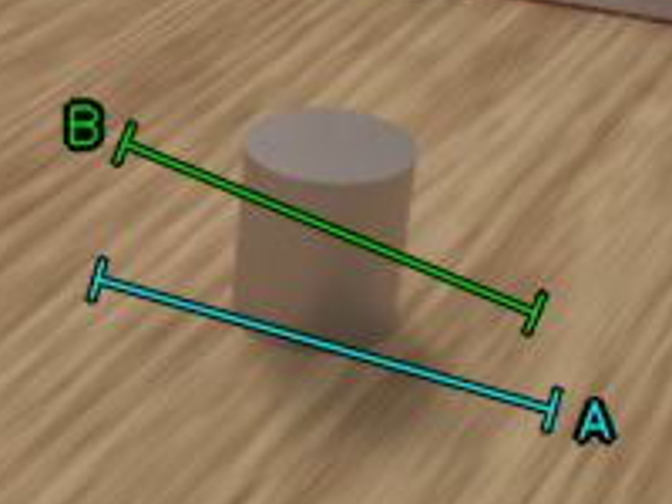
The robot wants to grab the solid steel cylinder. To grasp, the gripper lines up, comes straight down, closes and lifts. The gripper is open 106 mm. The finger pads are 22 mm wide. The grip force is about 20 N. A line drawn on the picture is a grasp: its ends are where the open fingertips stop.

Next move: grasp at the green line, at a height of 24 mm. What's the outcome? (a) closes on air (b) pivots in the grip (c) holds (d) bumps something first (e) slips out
c
